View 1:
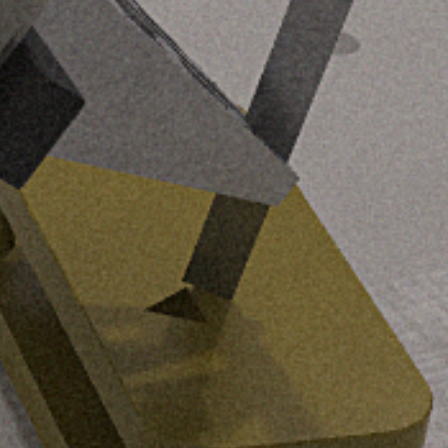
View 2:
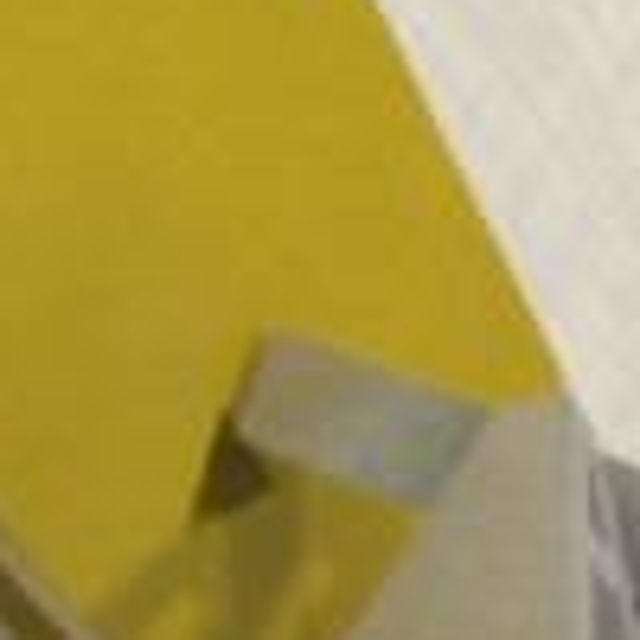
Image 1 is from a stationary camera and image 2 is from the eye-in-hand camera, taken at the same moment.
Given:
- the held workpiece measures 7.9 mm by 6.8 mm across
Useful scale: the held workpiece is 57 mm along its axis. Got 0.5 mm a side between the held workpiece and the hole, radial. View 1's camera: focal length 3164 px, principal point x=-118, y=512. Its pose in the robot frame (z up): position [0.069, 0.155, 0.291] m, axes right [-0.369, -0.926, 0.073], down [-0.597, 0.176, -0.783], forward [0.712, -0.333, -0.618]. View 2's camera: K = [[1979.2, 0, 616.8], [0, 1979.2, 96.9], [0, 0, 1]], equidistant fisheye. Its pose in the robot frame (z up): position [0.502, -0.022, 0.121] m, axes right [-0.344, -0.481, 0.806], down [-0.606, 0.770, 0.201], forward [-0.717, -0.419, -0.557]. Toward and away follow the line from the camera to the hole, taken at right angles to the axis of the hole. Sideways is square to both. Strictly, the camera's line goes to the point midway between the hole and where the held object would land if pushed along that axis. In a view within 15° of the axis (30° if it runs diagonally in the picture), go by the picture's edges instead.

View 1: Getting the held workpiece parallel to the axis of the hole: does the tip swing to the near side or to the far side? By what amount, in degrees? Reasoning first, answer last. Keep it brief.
If it were straight, the held workpiece would be seen about 57° from end-on
It's seen about 49° from end-on
Its back end leans 57 - 49 = 8° to the near side, so its tip points to the far side
Final answer: 8° to the near side
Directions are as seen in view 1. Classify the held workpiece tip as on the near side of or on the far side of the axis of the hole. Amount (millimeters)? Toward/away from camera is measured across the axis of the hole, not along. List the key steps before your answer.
View 1: tip at x=209, y=282, hole at x=179, y=306
View 2: tip at x=266, y=382, hole at x=229, y=477
Let g be the gap along the axis, d the offset away from view 1's camera, and s the offset to the right in view 1
s ≈ 3.8 mm
In view 1 it looks 4.3 mm out along the axis: 0.83 g + 0.56 d = 4.3
In view 2 it looks -0.4 mm out along the axis: 0.76 g - 0.47 d + 0.45 s = -0.4
Solving: g = 1.0 mm, d = 6.2 mm
Final answer: 6.2 mm to the far side
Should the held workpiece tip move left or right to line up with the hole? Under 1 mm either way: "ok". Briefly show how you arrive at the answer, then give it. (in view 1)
Tip at x=209, y=282, hole at x=179, y=306
Gap along the axis ≈ 1.0 mm
Pushed straight in, it lands at x=208, y=287
Its miss has a component of 26.0 px right
Scale that way ≈ 6.83 px/mm
Offset = 26.0 / 6.83 = 3.8 mm
Final answer: Left
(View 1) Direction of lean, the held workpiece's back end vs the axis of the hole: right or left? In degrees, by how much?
9° right
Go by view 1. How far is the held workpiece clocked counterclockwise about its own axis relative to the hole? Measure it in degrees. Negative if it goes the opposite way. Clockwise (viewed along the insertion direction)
-1
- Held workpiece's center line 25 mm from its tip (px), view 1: x=259, y=157
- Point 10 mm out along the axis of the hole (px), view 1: x=188, y=249
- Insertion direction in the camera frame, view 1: [-0.07, 0.78, 0.62]
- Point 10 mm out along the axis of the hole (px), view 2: x=333, y=526
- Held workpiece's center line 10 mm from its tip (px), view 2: x=389, y=432
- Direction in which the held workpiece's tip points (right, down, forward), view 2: [-0.89, -0.27, 0.37]
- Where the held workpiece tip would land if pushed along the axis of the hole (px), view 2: x=256, y=378
